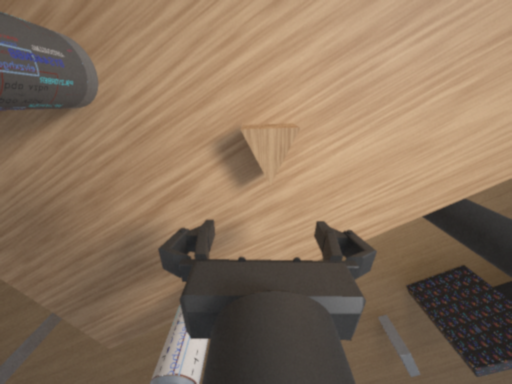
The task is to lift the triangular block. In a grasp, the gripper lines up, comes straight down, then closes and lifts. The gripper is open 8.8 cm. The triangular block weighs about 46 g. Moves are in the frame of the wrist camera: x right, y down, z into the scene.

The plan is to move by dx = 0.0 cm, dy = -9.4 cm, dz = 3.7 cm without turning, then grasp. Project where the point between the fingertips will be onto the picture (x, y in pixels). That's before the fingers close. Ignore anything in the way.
(263, 133)

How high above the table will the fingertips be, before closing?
2.4 cm

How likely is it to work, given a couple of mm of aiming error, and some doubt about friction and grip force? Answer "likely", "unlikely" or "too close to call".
likely

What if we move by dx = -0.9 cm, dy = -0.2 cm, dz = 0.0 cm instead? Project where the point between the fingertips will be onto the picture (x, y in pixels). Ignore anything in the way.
(254, 226)

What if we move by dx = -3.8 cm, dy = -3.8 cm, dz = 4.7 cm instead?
(229, 186)

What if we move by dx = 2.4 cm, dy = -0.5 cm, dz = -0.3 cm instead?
(293, 223)

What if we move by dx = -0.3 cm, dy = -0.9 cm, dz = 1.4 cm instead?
(261, 215)

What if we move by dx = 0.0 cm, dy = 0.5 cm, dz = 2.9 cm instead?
(263, 227)

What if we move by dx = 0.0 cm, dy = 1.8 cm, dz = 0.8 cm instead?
(264, 246)

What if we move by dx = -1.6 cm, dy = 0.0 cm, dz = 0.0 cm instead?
(246, 228)

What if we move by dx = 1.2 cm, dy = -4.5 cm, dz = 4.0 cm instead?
(274, 179)
